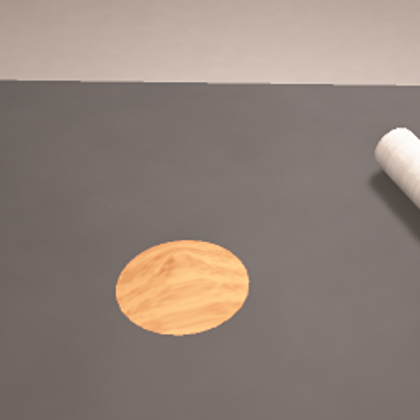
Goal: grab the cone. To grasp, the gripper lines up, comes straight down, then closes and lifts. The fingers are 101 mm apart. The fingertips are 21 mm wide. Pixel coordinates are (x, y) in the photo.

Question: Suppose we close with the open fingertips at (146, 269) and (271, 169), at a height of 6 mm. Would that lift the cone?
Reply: No.
